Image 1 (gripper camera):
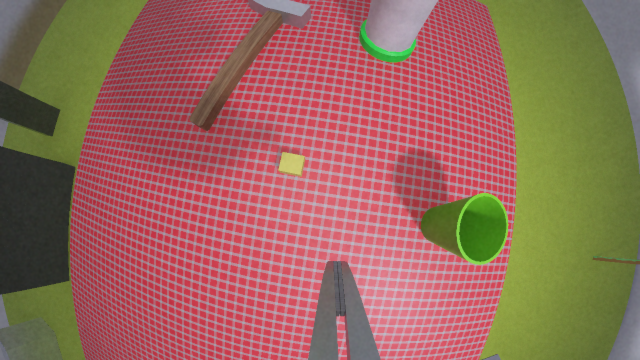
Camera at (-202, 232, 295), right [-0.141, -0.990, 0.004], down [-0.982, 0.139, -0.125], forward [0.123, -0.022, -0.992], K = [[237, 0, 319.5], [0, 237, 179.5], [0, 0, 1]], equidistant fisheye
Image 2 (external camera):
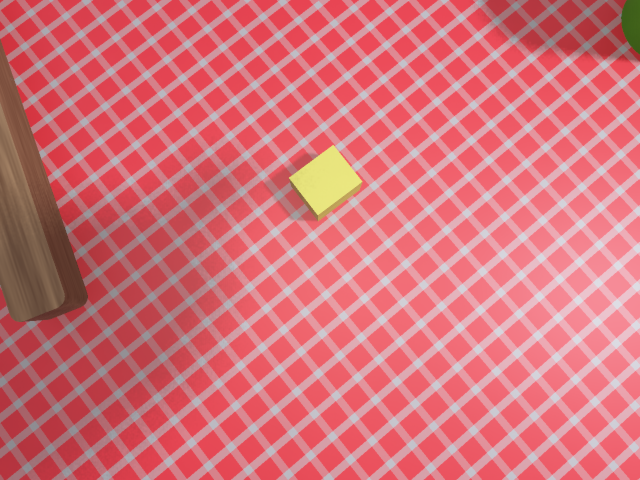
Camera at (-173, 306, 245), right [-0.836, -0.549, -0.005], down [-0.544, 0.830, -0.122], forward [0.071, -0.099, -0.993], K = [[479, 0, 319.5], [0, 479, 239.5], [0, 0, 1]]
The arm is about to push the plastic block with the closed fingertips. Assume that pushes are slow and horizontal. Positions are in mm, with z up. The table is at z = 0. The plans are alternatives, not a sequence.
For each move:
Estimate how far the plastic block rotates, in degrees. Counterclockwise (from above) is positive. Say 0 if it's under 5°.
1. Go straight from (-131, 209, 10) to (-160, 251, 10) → -23
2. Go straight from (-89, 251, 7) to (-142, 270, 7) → 51
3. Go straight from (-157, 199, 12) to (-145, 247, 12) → 0
